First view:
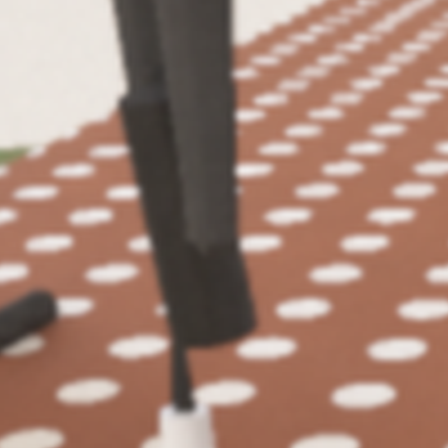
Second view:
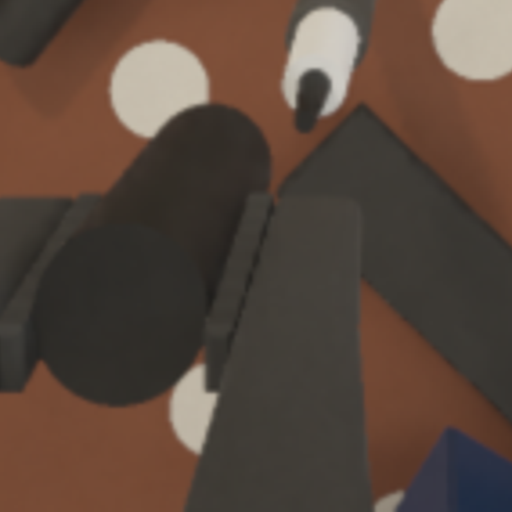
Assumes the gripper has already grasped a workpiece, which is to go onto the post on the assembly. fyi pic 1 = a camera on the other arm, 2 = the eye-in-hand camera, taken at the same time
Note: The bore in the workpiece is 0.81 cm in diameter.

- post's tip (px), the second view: x=304, y=122
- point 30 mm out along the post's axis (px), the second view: x=256, y=300
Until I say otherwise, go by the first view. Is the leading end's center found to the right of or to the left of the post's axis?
right
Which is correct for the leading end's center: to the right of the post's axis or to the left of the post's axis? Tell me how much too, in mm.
4.7 mm right
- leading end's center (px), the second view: x=209, y=166
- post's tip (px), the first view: x=177, y=341
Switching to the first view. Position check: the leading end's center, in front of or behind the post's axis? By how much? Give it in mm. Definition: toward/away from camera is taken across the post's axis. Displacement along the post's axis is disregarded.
7.0 mm in front
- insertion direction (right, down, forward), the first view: [0.05, 0.96, 0.29]
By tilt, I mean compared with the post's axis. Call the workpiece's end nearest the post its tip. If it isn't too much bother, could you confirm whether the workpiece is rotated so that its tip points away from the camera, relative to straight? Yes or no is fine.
Yes
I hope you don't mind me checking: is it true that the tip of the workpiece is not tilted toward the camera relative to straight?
Yes
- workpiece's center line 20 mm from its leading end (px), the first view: x=180, y=177
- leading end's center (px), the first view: x=215, y=333
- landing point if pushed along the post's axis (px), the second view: x=215, y=154
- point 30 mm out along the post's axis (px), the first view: x=153, y=105
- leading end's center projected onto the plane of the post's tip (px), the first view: x=217, y=354
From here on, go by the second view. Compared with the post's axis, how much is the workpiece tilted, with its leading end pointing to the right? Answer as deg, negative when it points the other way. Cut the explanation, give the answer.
2.4
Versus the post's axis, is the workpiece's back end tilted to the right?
no
